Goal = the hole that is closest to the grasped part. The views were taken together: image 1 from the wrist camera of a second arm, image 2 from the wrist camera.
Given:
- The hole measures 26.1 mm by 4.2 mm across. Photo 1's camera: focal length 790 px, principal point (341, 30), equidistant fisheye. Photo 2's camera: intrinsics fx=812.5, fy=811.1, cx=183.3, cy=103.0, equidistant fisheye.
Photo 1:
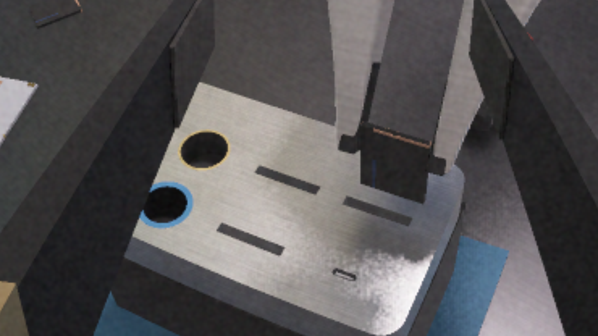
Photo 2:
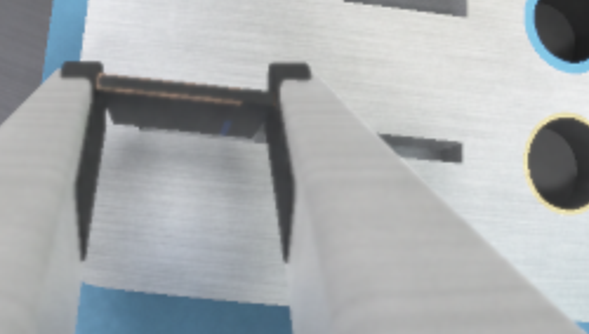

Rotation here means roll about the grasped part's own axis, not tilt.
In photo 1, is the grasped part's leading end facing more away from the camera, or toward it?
Away
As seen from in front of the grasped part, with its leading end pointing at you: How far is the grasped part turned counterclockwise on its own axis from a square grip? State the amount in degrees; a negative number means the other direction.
6
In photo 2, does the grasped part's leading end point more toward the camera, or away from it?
Away
